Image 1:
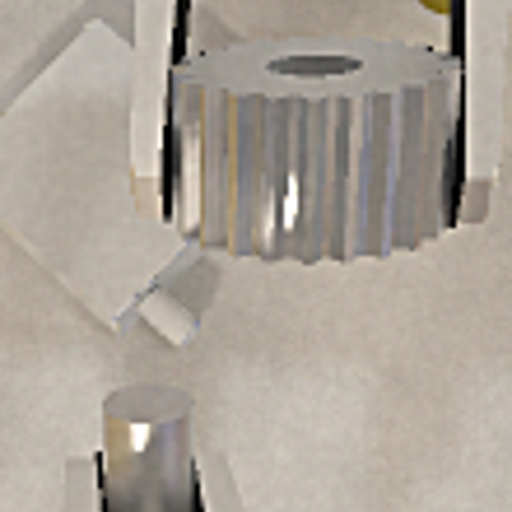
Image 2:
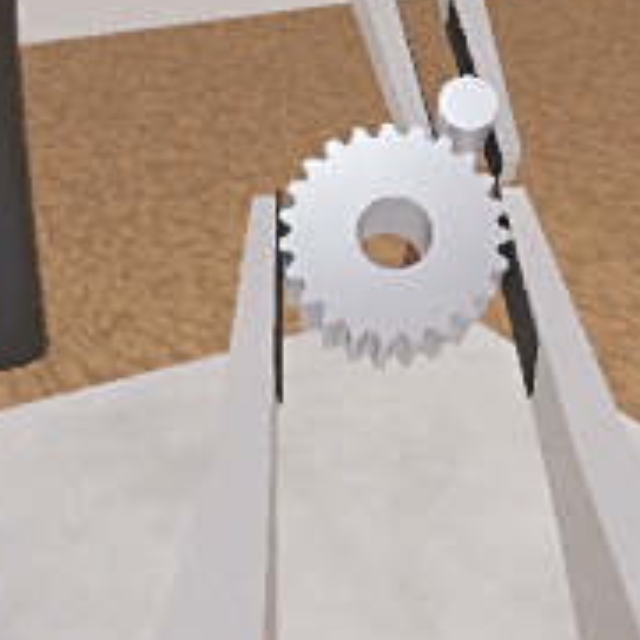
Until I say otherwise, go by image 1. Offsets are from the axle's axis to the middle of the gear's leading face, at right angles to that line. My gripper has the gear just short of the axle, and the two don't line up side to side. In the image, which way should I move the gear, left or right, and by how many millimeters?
Left, 15 mm
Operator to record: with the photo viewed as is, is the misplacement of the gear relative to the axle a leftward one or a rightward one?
Rightward
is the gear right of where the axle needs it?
yes
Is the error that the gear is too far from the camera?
Yes
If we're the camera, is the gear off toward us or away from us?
away from us
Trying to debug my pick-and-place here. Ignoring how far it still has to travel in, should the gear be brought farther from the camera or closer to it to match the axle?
Closer
